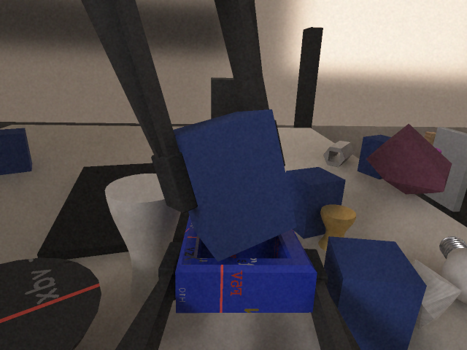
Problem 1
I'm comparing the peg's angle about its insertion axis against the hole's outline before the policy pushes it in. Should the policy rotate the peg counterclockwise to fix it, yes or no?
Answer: No.
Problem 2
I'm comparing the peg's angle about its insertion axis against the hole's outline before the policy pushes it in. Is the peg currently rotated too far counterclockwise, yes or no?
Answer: Yes.
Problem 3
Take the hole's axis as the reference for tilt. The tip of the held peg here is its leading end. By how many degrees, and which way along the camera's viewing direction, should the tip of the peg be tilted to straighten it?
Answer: 1.9° toward the camera
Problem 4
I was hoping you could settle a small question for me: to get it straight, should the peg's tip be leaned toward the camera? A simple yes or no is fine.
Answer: Yes
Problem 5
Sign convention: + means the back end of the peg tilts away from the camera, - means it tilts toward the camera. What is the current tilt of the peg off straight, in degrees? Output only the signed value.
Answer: -1.9
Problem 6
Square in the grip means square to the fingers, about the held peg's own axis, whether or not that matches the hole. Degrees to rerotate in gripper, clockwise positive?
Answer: -12.6°
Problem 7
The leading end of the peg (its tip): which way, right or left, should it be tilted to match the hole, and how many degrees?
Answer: Left, 15.8°
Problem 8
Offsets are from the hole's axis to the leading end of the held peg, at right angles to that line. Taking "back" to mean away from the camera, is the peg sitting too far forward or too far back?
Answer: too far forward
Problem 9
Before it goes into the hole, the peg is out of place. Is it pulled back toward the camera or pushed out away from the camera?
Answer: Pulled back
